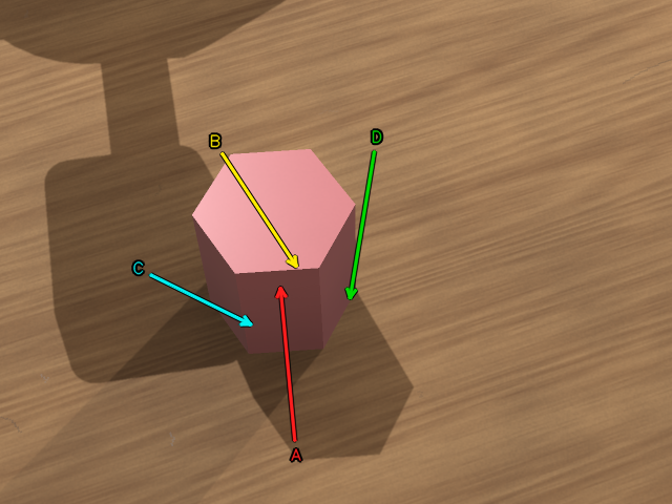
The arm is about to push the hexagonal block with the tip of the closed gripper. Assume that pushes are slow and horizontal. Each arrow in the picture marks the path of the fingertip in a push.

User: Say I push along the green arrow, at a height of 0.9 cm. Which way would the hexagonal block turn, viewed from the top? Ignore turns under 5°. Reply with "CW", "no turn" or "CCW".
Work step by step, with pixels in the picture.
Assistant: The push goes from (374, 151) to (350, 297).
In the picture, it goes mostly down.
The center of mass is at (278, 254). Projected to the push's height, it's at (281, 279).
The push's line passes right of the center of mass.
Pushing down, right of the center of mass, turns it clockwise.
Answer: CW
